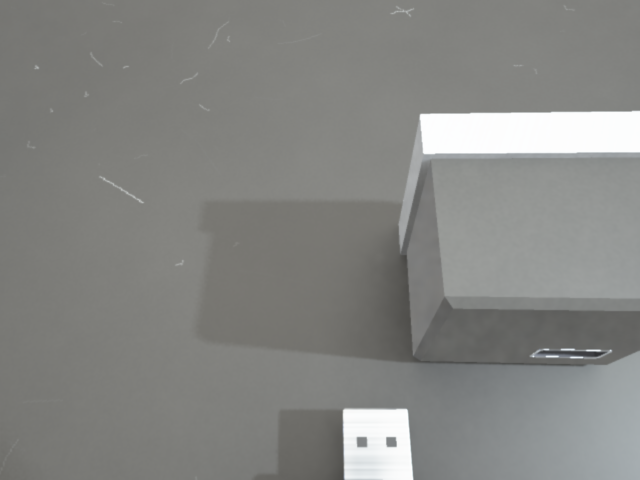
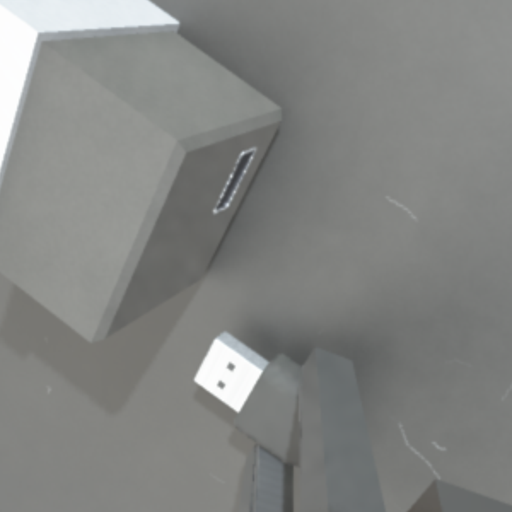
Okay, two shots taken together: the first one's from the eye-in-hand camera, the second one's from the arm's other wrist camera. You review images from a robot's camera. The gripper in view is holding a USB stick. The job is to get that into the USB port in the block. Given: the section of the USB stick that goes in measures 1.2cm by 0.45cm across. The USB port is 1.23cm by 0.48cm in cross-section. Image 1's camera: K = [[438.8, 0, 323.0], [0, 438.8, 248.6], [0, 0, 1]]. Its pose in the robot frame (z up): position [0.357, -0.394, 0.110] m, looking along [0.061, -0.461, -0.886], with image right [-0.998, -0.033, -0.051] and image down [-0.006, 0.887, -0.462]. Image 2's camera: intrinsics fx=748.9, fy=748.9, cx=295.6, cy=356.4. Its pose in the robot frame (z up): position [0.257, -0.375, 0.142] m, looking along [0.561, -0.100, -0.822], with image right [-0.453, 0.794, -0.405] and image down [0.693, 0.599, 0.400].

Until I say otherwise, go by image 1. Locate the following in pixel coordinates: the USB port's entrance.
(569, 353)

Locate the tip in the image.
(374, 409)

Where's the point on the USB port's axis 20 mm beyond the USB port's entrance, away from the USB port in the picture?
(595, 471)

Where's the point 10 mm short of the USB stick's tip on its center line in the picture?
(377, 468)

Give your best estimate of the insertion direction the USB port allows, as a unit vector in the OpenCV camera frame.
[0.03, -0.89, 0.46]

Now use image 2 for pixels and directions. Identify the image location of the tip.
(209, 355)

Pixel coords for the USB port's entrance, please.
(234, 181)

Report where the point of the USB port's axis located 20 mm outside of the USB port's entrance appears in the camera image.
(323, 246)

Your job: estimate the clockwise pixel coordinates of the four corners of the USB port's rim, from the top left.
(242, 154), (255, 149), (227, 205), (214, 212)

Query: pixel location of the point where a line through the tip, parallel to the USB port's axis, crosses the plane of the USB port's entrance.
(168, 324)

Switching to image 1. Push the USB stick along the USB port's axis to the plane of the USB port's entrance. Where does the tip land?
(373, 353)

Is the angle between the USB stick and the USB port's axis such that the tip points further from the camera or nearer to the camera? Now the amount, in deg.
nearer, 1°

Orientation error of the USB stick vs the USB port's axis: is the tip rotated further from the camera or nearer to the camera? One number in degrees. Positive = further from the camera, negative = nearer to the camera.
-1

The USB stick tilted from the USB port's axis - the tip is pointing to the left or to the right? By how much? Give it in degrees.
left, 2°

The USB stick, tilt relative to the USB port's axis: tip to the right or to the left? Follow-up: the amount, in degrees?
left, 2°

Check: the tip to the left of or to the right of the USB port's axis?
left

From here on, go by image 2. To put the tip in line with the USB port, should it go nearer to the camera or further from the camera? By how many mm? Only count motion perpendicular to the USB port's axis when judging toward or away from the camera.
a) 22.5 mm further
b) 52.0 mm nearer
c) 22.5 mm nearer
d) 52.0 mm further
c
